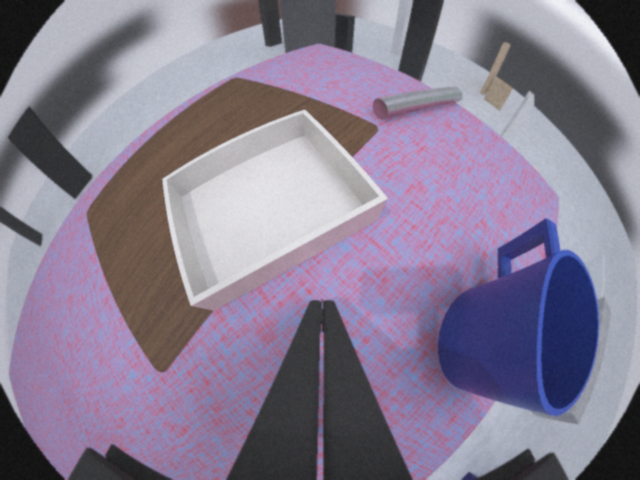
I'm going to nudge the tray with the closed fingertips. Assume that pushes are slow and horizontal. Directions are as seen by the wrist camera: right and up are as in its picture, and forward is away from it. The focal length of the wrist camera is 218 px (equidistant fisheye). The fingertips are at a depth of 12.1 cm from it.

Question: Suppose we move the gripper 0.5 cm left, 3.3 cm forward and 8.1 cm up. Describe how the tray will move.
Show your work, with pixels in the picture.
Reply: The push goes from [322, 304] to [315, 179].
In the picture, it goes mostly up.
The center of mass is at [261, 198]. Projected to the push's height, it's at [256, 188].
The push's line passes right of the center of mass.
Pushing up, right of the center of mass, turns it counterclockwise.
Answer: It slides, and turns counterclockwise by about 25° (seen from above).

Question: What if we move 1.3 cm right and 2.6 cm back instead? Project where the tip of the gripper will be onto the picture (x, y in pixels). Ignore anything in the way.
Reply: [350, 320]
